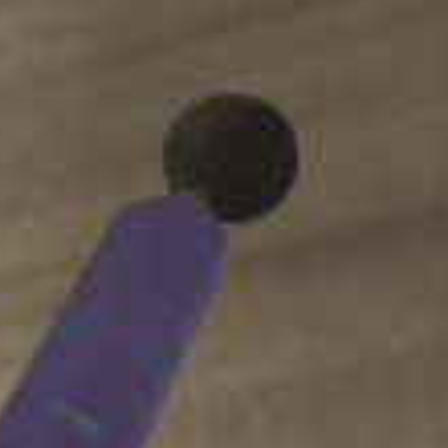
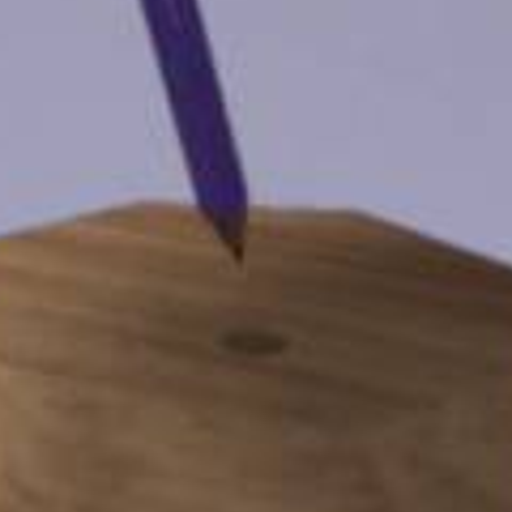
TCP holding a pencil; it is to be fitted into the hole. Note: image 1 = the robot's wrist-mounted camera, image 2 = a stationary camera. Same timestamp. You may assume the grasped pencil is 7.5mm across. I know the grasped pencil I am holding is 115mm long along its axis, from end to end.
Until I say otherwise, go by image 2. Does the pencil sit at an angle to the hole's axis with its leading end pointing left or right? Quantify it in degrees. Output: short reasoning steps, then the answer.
Leading end at [240, 261]
30 mm back along its center line: [185, 61]
If it were straight, that would be at [249, 31]
The difference has a component of 60.9 px left
At about 8.24 px/mm, that's 60.9 / 8.24 = 7.4 mm
Its rear end leans asin(7.4 / 30) = 14° that way, so its leading end points right
Final answer: Right, 14°

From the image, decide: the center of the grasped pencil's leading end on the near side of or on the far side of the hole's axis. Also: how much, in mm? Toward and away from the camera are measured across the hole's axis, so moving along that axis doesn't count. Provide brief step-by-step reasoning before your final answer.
Leading end at [240, 261], hole at [252, 341]
Gap along the axis ≈ 11.7 mm
Pushed straight in, it lands at [236, 346]
Its miss has a component of 5.5 px to the near side
Scale that way ≈ 2.91 px/mm
Offset = 5.5 / 2.91 = 1.9 mm
Final answer: Near side, 1.9 mm

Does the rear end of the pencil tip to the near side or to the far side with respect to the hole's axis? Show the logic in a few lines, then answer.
If it were straight, the pencil would be seen about 70° from end-on
It's seen about 55° from end-on
Its rear end leans 70 - 55 = 15° to the near side, so its leading end points to the far side
Final answer: Near side

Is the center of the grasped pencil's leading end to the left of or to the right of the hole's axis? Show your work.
Leading end at [240, 261], hole at [252, 341]
Gap along the axis ≈ 11.7 mm
Pushed straight in, it lands at [236, 346]
Its miss has a component of 15.9 px left
Scale that way ≈ 7.75 px/mm
Offset = 15.9 / 7.75 = 2.1 mm
Final answer: Left
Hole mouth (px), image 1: [228, 158]
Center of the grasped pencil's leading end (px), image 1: [195, 193]
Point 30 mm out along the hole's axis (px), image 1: [151, 136]
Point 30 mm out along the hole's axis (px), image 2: [262, 119]
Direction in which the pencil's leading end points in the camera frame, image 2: [0.22, 0.82, 0.53]
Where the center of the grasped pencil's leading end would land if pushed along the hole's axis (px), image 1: [222, 198]

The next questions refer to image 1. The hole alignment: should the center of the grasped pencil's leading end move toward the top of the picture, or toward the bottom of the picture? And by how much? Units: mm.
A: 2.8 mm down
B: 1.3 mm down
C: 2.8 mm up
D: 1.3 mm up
C

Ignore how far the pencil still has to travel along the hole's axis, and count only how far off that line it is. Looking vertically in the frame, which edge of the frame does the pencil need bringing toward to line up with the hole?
The top edge

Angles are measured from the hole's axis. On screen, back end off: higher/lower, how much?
Lower, 21°

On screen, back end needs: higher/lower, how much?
Higher, 21°
